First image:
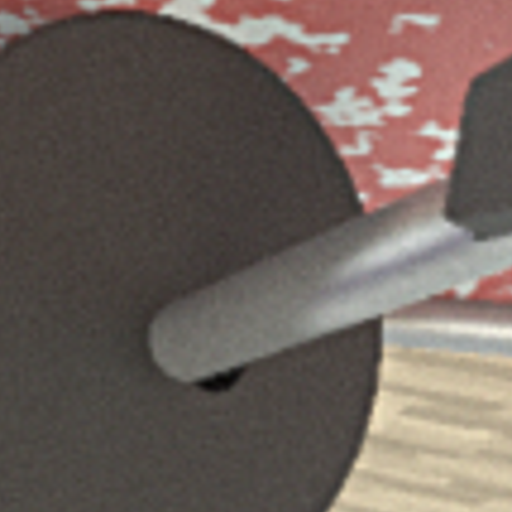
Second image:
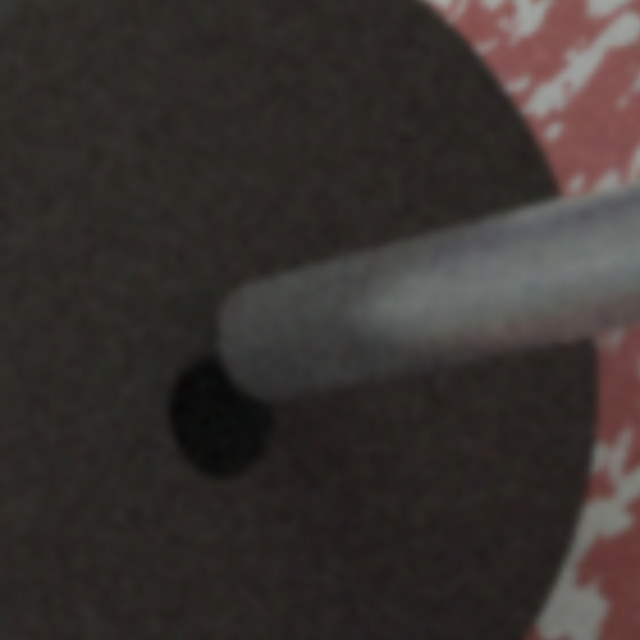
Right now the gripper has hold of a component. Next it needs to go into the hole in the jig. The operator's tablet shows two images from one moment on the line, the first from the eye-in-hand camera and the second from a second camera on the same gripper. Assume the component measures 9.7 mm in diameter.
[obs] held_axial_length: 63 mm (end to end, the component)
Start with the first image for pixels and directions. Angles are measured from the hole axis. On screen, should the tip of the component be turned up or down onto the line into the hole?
up
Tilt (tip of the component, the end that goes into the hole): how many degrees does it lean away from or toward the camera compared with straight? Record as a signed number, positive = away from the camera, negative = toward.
4°
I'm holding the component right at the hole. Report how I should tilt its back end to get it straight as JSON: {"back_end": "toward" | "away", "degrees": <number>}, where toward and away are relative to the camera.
{"back_end": "away", "degrees": 4}
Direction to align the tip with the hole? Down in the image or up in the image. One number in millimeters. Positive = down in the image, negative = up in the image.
+1.8
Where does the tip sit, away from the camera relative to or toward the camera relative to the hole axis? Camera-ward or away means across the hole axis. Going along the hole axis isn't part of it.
Toward
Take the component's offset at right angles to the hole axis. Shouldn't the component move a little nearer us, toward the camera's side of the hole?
No
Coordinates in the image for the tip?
(185, 341)
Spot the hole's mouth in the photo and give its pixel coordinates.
(214, 352)
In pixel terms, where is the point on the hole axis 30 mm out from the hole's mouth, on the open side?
(406, 322)
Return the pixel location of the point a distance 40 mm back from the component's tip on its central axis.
(426, 242)
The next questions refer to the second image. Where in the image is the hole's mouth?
(221, 416)
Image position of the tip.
(263, 342)
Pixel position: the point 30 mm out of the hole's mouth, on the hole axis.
(457, 379)
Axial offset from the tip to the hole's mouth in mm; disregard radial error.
2.5 mm
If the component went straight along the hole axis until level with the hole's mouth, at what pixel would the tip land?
(246, 345)
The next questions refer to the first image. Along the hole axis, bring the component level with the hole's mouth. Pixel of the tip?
(172, 343)
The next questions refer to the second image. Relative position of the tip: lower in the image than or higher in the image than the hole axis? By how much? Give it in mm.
Higher, 5.3 mm
